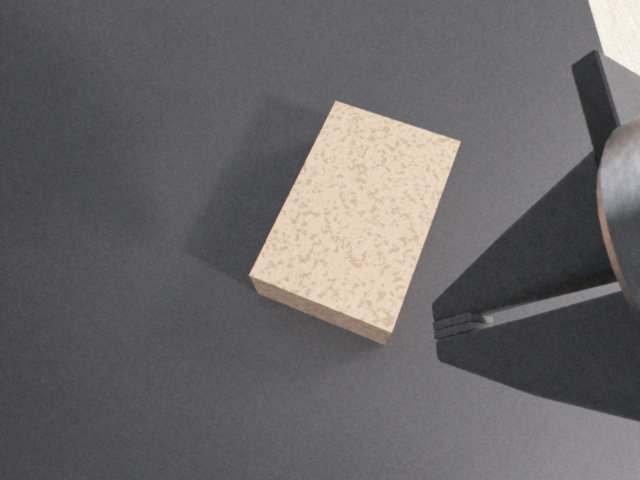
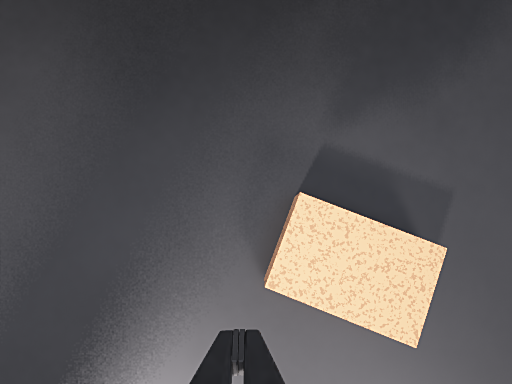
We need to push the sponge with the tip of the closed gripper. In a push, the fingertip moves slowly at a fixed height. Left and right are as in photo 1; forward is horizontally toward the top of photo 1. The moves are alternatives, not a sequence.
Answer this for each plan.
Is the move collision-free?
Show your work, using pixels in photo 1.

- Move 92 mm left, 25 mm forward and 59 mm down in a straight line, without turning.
Path of the gripper's tip: (444, 332) to (188, 303)
Height above the table: 85 mm to 26 mm
Nothing is in the way.
Answer: Yes.

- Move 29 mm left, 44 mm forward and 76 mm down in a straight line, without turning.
Path of the gripper's tip: (444, 332) to (336, 271)
Height above the table: 85 mm to 9 mm
After 68 mm, a finger hits the sponge at (362, 284).
Answer: No.

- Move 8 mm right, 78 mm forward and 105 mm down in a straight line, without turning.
Path of the gripper's tip: (444, 332) to (401, 229)
Height above the table: 85 mm to -20 mm
After 70 mm, a finger hits the sponge at (420, 252).
Answer: No.

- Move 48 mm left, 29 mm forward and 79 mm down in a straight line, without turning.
Path of the gripper's tip: (444, 332) to (294, 305)
Height above the table: 85 mm to 5 mm
After 69 mm, a finger hits the sponge at (333, 309).
Answer: No.
